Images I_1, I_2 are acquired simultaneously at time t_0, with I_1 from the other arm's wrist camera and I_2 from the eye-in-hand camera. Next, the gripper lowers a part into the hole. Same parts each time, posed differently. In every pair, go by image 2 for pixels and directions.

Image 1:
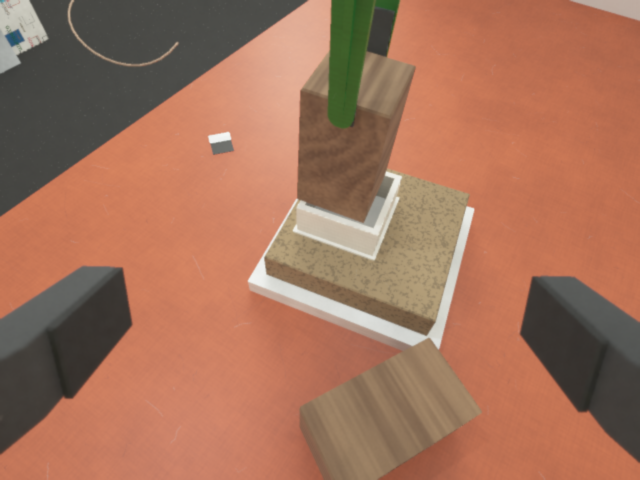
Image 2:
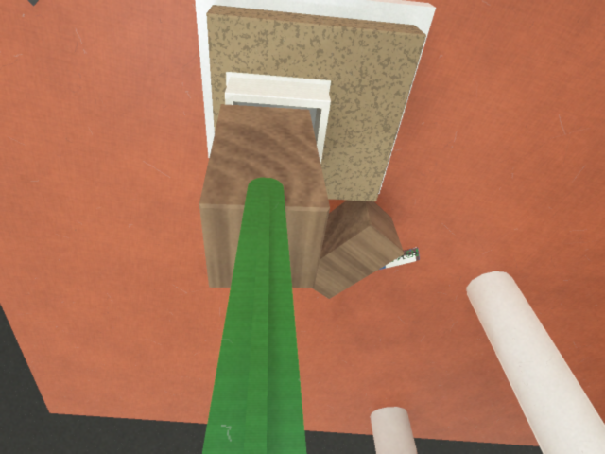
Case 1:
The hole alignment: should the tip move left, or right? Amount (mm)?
Right, 6.2 mm
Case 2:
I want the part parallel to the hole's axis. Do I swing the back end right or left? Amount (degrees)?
Left, 2°
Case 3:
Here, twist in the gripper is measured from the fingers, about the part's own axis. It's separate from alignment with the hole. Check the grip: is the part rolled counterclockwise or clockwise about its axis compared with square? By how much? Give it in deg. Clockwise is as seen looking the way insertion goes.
0°

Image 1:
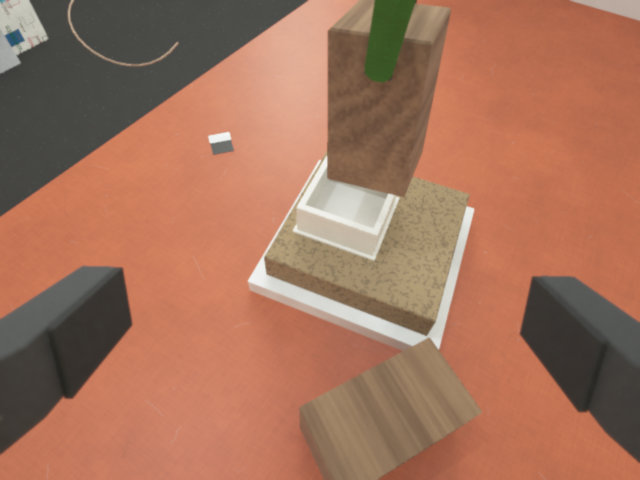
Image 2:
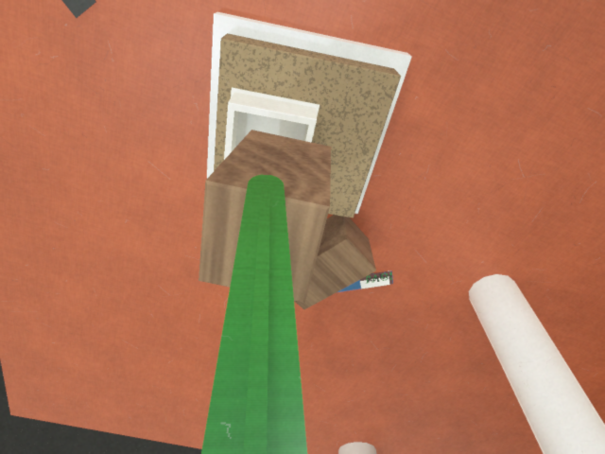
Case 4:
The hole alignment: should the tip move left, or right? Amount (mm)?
Left, 12.7 mm
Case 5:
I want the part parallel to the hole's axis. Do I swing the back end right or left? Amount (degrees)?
Right, 5°
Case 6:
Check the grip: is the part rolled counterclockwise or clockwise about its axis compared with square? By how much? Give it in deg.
Clockwise, 4°
